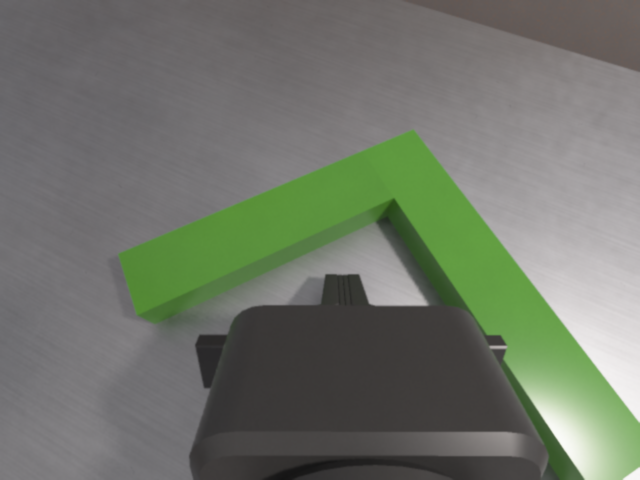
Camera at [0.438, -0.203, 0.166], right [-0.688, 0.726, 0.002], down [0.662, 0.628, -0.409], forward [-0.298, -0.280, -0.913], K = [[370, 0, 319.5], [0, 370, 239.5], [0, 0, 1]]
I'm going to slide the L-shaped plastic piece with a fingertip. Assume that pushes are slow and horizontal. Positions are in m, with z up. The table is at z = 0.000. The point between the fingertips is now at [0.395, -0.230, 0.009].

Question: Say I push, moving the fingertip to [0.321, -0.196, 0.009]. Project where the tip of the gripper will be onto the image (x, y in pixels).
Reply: [498, 222]

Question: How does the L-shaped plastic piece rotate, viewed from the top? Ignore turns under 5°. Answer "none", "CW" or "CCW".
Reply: none
